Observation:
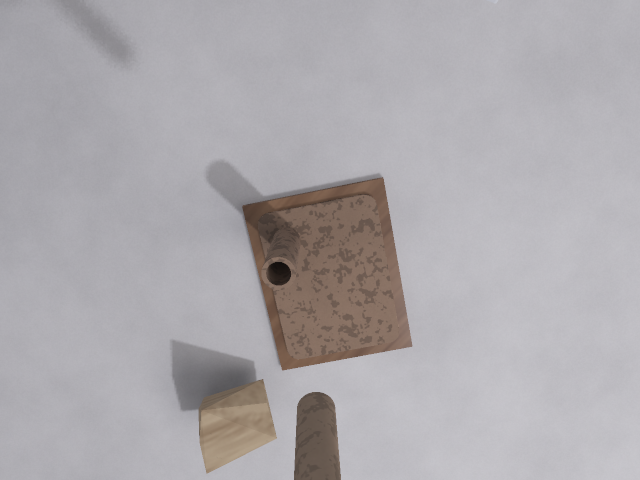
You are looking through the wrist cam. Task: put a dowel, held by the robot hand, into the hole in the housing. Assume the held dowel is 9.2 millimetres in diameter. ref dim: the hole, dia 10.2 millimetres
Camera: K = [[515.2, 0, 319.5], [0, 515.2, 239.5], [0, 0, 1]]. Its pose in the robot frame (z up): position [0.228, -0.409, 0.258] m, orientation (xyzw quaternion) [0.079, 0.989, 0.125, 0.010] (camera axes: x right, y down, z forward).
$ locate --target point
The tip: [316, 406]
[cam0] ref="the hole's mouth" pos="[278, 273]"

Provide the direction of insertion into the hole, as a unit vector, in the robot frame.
[0.00, 0.00, -1.00]
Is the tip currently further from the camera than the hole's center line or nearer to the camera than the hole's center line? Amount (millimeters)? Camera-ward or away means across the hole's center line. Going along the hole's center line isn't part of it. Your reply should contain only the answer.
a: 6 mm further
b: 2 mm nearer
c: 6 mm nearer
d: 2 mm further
d
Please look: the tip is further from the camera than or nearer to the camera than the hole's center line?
Further
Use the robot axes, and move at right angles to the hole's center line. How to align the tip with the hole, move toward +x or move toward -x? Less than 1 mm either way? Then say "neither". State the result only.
+x
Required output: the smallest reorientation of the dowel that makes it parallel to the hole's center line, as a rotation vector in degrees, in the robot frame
[1, 1, 0]
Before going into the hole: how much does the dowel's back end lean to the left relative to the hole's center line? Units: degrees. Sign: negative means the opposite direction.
-1
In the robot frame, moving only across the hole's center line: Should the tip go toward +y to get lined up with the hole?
No
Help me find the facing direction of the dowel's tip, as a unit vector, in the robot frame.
[0.02, -0.01, -1.00]
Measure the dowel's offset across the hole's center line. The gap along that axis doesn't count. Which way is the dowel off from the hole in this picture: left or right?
right
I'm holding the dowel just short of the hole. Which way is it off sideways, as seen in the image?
Right.
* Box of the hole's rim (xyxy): [266, 261, 291, 285]
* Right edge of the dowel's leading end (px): [330, 408]
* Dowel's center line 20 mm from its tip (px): [317, 462]
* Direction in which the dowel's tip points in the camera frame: [-0.02, -0.26, 0.97]
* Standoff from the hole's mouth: 90 mm
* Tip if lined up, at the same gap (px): [249, 391]
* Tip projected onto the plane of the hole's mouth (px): [317, 283]
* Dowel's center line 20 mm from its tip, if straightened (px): [315, 462]
